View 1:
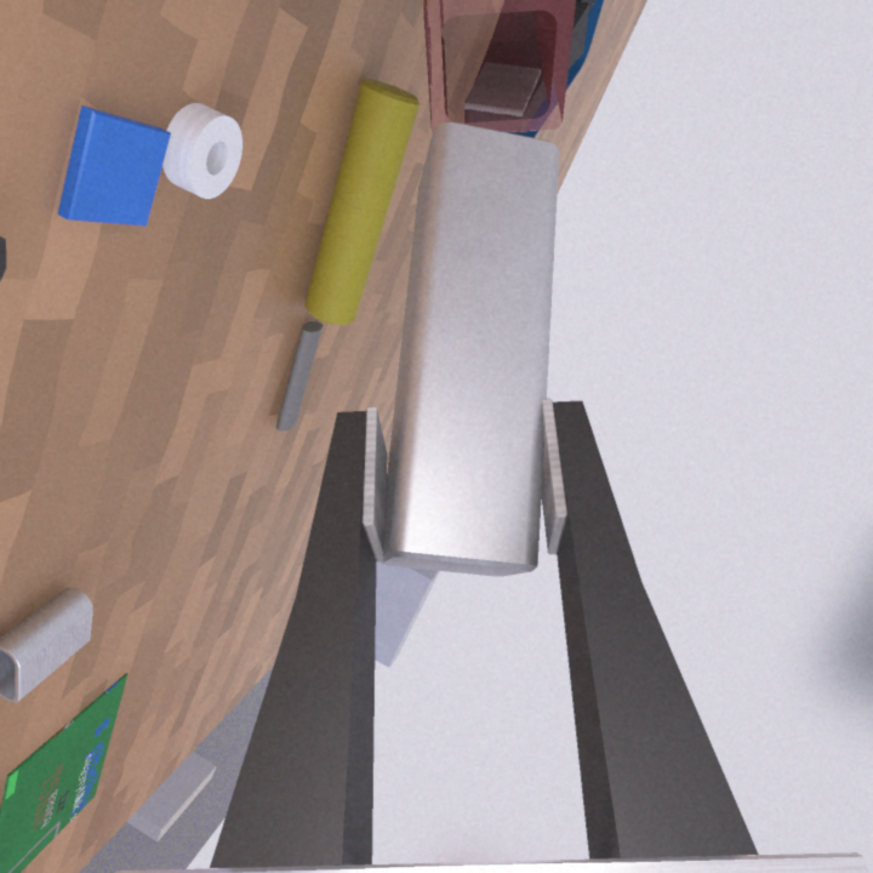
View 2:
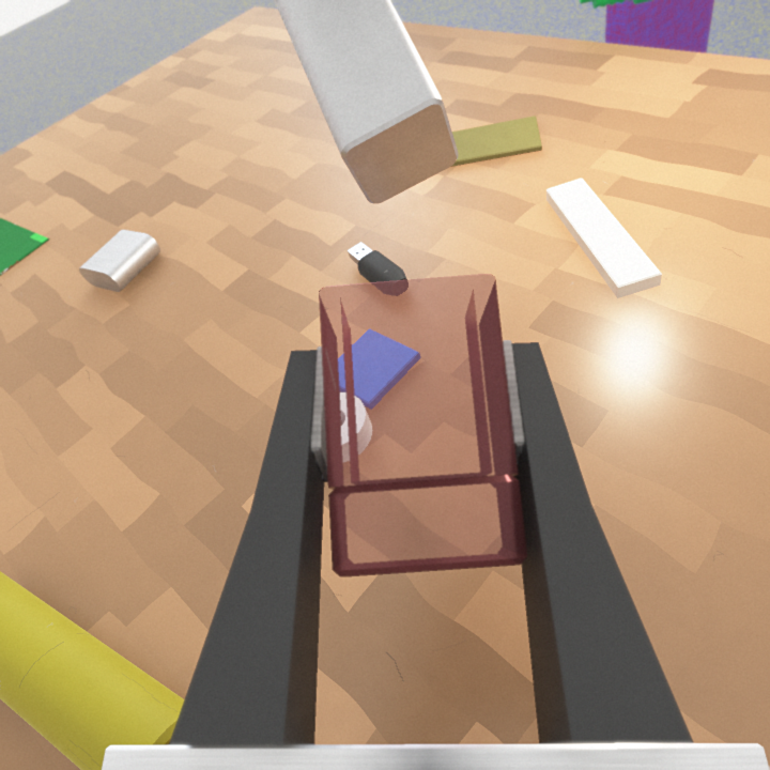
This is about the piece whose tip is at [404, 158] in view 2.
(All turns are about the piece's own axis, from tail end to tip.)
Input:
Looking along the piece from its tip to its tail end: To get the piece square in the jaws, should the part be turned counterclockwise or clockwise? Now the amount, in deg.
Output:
clockwise, 13°

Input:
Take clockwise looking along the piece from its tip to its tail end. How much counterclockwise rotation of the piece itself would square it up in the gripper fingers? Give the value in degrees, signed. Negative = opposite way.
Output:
-13

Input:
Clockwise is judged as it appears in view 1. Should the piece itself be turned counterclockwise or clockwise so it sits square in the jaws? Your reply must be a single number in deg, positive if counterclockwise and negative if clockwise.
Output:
+13

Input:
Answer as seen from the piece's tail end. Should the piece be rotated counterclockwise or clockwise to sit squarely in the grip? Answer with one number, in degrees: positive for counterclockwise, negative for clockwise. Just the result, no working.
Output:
+13
